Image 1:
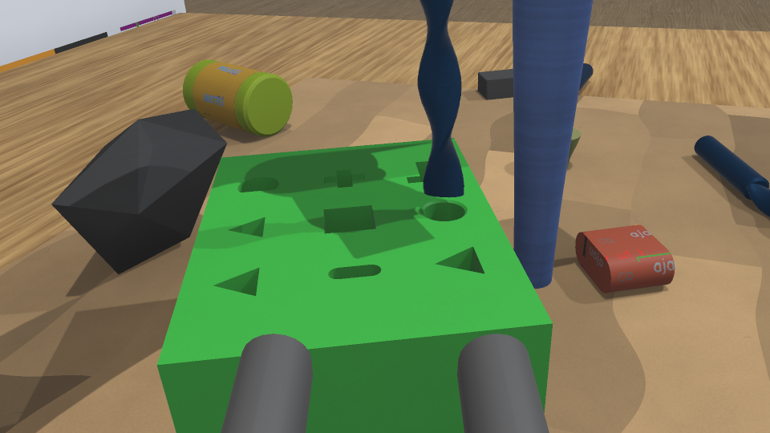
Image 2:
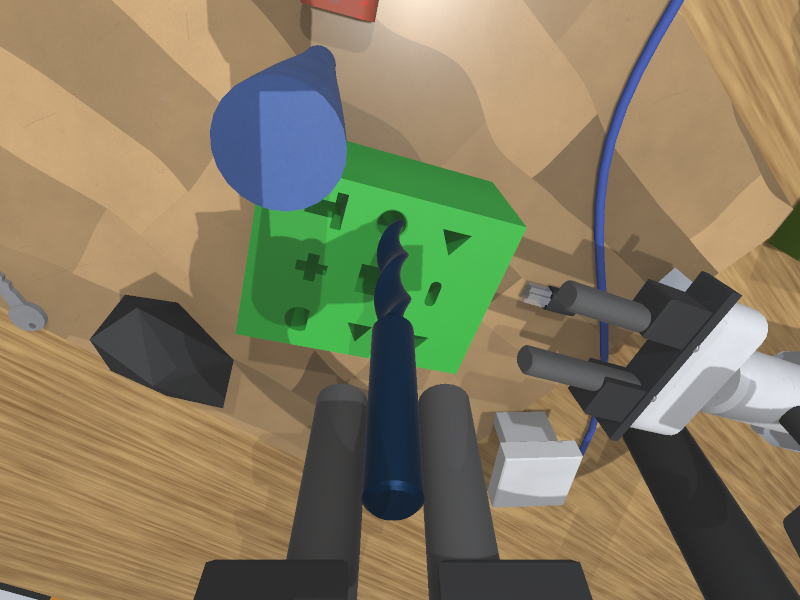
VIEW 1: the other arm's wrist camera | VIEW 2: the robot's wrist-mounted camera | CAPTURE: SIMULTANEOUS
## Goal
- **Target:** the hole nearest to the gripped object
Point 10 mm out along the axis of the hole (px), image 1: (444, 181)
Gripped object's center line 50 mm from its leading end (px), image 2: (392, 292)
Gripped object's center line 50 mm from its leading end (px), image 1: (437, 25)
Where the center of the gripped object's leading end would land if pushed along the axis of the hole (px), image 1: (443, 210)
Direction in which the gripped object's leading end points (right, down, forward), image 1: [0.07, 0.91, 0.42]
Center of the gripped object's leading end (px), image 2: (392, 230)
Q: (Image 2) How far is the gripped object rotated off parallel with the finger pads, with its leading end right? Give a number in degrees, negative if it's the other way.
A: 0
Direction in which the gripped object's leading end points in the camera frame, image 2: [0.00, -0.54, 0.84]
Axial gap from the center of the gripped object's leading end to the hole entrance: 6 mm
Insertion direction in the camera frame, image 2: [-0.07, -0.54, 0.84]
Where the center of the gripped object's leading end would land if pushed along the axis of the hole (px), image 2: (391, 225)
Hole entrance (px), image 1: (444, 210)
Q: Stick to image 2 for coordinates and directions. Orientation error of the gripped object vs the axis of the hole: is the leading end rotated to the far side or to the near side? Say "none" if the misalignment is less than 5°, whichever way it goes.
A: none
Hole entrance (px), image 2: (391, 224)
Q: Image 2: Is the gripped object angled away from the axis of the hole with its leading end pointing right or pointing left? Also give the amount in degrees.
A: Right, 4°
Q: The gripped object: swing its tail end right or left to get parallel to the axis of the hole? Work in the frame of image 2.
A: Right
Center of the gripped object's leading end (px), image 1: (443, 193)
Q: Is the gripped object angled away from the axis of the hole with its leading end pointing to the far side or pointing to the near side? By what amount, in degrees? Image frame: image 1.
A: Near side, 4°
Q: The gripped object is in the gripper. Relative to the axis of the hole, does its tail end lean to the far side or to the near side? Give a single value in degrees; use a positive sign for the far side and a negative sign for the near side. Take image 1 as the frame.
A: 4
